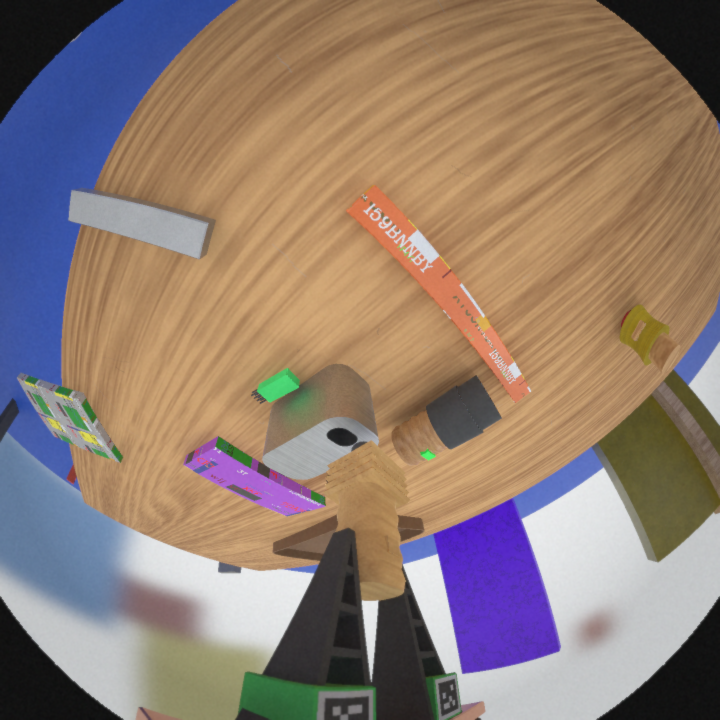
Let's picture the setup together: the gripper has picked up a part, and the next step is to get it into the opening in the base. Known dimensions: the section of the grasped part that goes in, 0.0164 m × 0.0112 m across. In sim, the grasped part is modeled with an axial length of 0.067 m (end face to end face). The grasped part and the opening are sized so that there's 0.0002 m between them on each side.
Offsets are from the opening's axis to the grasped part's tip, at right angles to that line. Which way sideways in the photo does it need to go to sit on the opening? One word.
left

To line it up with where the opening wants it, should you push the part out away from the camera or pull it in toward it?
Pull in

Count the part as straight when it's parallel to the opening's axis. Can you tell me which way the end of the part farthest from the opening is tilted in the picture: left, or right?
Left

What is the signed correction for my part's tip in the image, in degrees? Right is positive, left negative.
-5°

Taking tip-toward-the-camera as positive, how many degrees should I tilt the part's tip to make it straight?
15 degrees

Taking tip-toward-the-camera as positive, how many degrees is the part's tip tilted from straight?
-15 degrees
